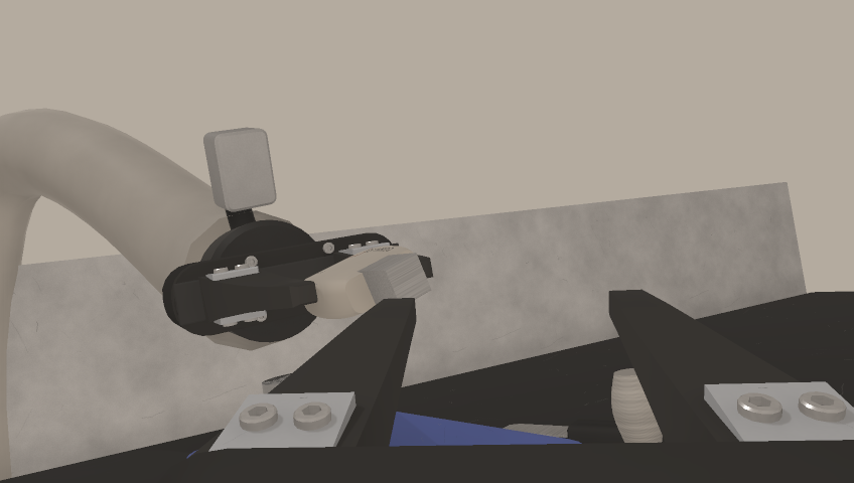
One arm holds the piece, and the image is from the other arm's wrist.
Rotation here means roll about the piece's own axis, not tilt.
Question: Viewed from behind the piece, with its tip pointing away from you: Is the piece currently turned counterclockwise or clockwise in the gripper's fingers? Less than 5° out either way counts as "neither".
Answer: Clockwise

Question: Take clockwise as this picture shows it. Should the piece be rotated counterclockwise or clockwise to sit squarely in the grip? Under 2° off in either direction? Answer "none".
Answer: Clockwise

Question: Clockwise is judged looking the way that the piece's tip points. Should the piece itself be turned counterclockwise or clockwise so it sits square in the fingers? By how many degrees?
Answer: Counterclockwise, 14°

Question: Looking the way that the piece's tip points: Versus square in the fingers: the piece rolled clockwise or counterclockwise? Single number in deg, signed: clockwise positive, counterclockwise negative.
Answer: 14
